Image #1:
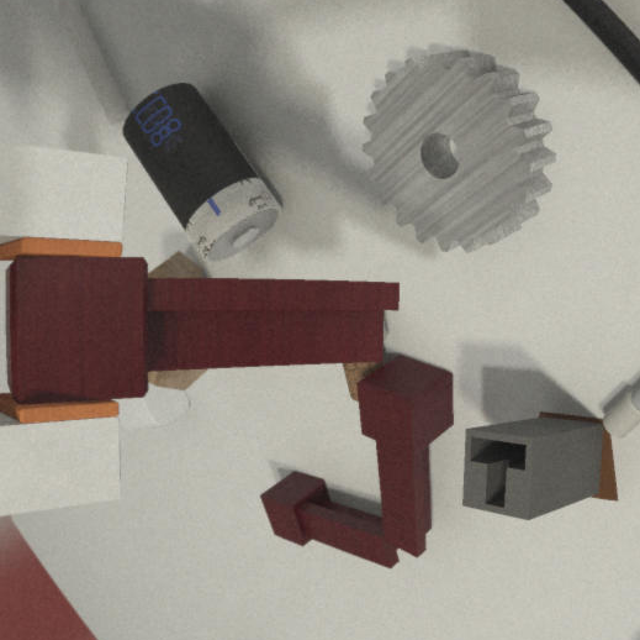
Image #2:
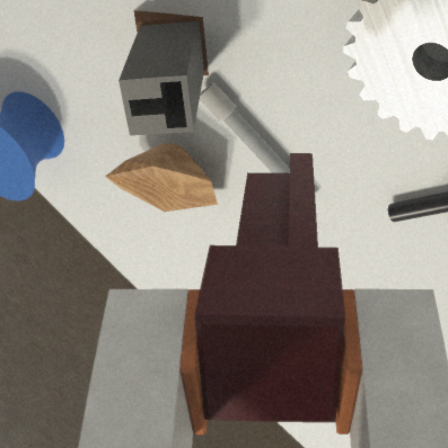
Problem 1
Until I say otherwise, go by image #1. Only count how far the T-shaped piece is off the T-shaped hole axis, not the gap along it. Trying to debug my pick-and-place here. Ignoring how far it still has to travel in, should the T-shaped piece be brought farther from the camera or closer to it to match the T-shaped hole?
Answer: Farther

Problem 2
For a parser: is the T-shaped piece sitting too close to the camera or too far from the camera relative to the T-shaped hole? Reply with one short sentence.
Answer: It is too close to the camera.

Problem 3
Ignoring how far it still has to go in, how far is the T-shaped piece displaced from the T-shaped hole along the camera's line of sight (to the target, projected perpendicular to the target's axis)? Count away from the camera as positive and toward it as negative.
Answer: -4.4 mm

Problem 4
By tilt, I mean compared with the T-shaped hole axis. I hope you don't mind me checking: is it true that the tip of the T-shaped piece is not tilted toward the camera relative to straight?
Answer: No

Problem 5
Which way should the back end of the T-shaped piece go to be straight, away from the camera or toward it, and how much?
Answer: Toward the camera, 14 degrees.

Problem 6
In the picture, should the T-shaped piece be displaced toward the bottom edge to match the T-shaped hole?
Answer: Yes

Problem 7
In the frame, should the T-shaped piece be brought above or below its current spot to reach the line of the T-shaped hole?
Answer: Below
